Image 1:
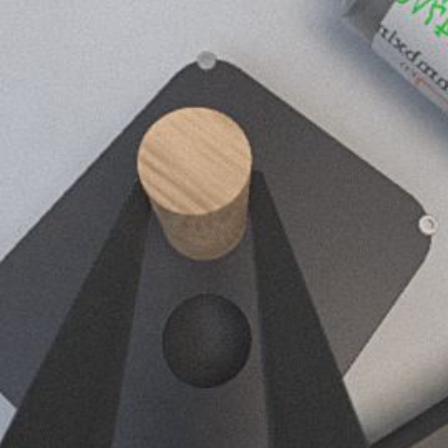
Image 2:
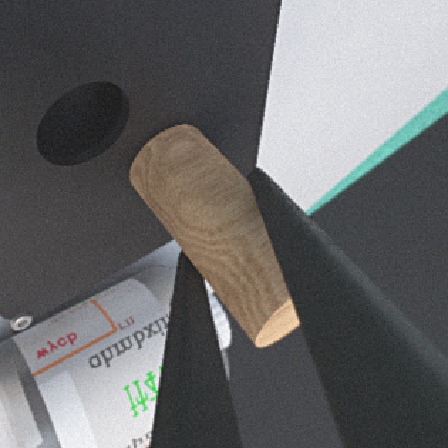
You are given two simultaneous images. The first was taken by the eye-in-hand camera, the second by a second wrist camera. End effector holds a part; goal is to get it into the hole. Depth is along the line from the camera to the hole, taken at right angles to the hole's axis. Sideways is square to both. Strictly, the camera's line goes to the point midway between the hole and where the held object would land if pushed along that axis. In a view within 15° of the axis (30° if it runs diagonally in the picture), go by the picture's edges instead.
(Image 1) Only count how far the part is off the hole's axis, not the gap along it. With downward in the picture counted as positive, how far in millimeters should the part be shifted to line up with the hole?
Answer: +36.2 mm
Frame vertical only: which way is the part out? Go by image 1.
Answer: Toward the top
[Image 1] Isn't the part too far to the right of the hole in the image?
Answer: No
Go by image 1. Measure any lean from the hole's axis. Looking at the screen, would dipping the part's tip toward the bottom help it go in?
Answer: No
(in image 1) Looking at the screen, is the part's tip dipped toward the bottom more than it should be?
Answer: Yes
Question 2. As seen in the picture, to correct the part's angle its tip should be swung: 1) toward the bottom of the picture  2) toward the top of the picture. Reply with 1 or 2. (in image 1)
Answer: 2
